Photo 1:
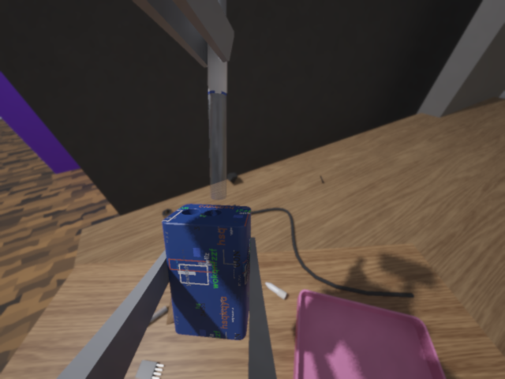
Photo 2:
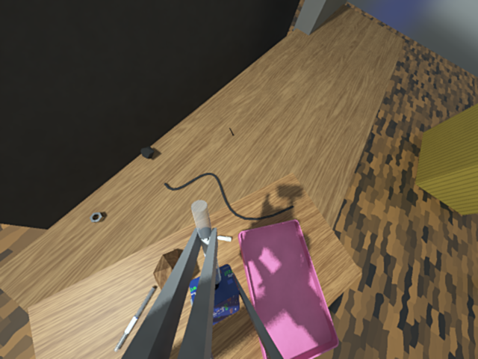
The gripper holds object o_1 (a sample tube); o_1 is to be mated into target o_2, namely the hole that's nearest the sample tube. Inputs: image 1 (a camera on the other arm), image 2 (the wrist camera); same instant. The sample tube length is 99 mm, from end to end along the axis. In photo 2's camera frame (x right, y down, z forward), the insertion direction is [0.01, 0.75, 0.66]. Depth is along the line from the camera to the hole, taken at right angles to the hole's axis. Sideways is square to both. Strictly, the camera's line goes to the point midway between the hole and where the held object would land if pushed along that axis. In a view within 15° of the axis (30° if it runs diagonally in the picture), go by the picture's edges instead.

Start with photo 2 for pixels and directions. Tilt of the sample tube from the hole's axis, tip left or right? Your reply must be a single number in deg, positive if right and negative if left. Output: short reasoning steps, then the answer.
Tip at [216, 279]
50 mm back along its center line: [209, 252]
If it were straight, that would be at [209, 254]
The difference has a component of 1.4 px right
At about 1.49 px/mm, that's 1.4 / 1.49 = 0.9 mm
Its rear end leans asin(0.9 / 50) = 1° that way, so its tip points left
Answer: -1
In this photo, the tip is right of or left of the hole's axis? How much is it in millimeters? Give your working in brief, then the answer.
Tip at [216, 279], hole at [214, 284]
Gap along the axis ≈ 8.1 mm
Pushed straight in, it lands at [217, 282]
Its miss has a component of 3.6 px right
Scale that way ≈ 1.14 px/mm
Offset = 3.6 / 1.14 = 3.2 mm
Answer: Right, 3.2 mm
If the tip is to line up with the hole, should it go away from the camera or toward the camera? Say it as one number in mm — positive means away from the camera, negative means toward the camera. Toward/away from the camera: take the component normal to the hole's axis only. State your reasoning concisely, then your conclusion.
Photo 2: tip at [216, 279], hole at [214, 284]
Photo 1: tip at [218, 198], hole at [213, 212]
Let g be the gap along the axis, d the offset away from photo 2's camera, and s the offset to the right in photo 2
s ≈ 3.2 mm
In photo 2 it looks 3.0 mm out along the axis: 0.31 g + 0.95 d - 0.03 s = 3.0
In photo 1 it looks 7.4 mm out along the axis: 0.93 g + 0.35 d - 0.11 s = 7.4
Solving: g = 8.1 mm, d = 0.6 mm
Answer: -0.6
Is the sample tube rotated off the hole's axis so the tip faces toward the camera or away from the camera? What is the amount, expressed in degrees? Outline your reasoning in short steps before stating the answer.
If it were straight, the sample tube would be seen about 19° from end-on
It's seen about 20° from end-on
Its rear end leans 20 - 19 = 1° away from the camera, so its tip points toward the camera
Answer: Toward, 1°
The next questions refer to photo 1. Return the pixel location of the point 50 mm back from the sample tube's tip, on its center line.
[217, 94]
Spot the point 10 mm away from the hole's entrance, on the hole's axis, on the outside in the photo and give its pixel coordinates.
[212, 194]
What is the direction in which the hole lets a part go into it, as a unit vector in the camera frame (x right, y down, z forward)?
[-0.01, 0.97, 0.25]
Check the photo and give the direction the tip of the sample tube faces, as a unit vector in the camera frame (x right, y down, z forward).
[-0.03, 0.97, 0.22]
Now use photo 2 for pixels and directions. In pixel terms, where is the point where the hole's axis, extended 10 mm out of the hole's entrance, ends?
[212, 280]
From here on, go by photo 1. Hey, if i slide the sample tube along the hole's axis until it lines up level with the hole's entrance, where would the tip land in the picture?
[219, 212]
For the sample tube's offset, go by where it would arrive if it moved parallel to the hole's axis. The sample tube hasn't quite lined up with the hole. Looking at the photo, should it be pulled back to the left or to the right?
It should be pulled back to the left.
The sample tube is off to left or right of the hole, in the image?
Right
